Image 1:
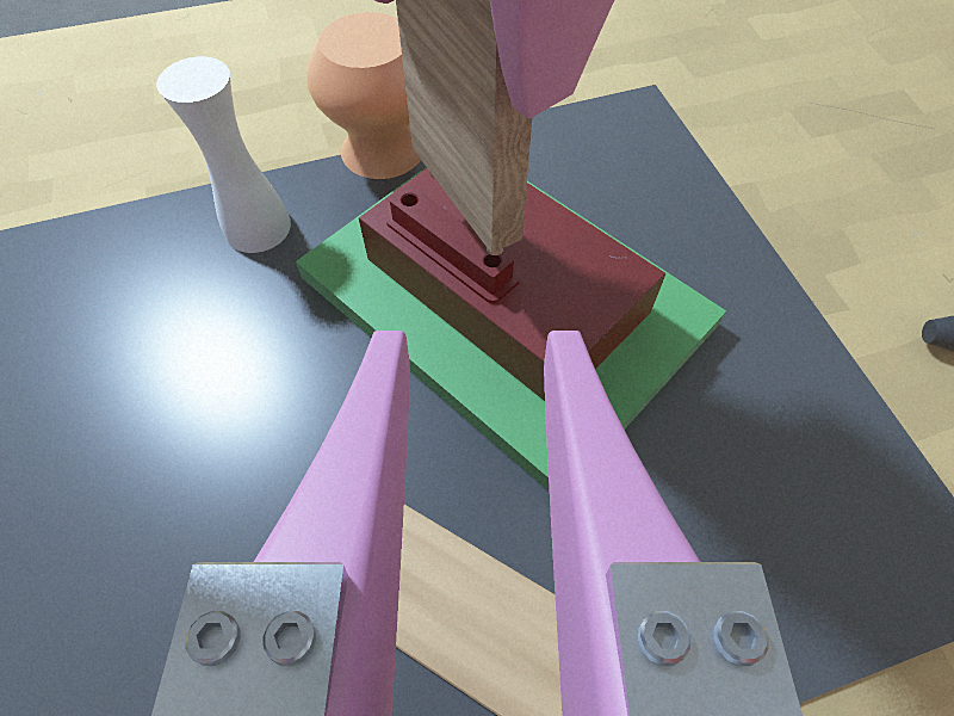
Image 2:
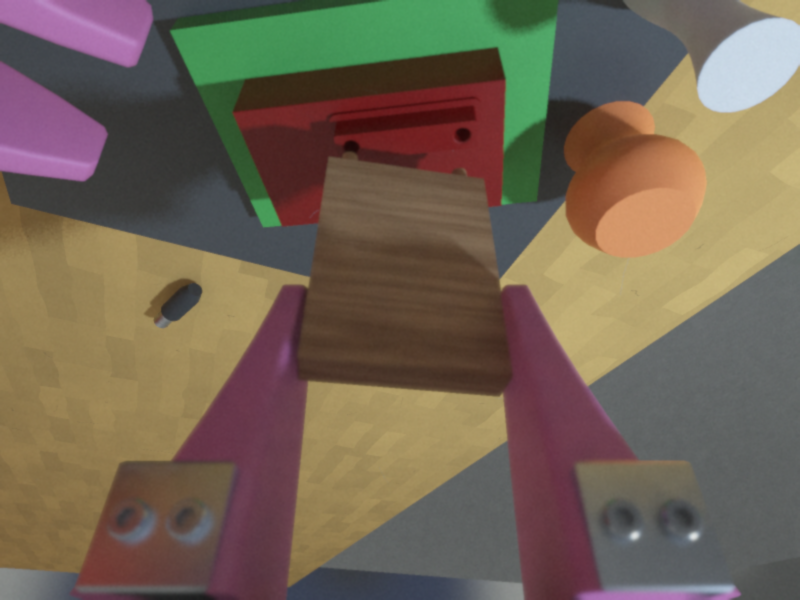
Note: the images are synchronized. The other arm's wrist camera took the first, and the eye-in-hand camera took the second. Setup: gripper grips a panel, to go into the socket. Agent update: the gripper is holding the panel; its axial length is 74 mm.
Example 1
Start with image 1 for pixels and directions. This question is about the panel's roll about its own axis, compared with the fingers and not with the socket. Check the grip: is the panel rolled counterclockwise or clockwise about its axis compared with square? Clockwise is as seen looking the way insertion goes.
Clockwise
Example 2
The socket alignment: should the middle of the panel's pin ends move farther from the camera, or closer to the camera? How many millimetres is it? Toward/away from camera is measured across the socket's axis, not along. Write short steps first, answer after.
Image 1: tip at (465,210), socket at (449,228)
Image 2: tip at (405,165), socket at (406,141)
Let g be the gap along the axis, d the offset away from image 1's camera, and s the offset to the right in image 1
s ≈ 4.6 mm
In image 1 it looks 4.7 mm out along the axis: 0.67 g + 0.74 d - 0.01 s = 4.7
In image 2 it looks -0.3 mm across the axis (right is positive): 0.8 d - 0.6 s = -0.3
Solving: g = 3.7 mm, d = 3.1 mm
Answer: Closer, 3.1 mm
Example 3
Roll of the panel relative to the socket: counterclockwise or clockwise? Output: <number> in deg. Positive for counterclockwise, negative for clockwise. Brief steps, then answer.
Across its tip, its midline runs from (458,213) to (471,208)
Matched to the socket, that would run from (459,215) to (470,206)
So it's rolled about 17° clockwise
Answer: -17
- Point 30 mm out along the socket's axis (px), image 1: (444,146)
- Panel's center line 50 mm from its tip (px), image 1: (460,49)
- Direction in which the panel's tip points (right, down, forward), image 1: [0.00, 0.51, 0.86]
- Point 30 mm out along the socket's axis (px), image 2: (406,209)
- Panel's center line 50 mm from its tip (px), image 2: (405,293)
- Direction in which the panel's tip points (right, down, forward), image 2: [0.00, -0.79, 0.61]
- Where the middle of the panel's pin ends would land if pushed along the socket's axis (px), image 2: (405,157)
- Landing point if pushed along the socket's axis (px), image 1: (465,219)
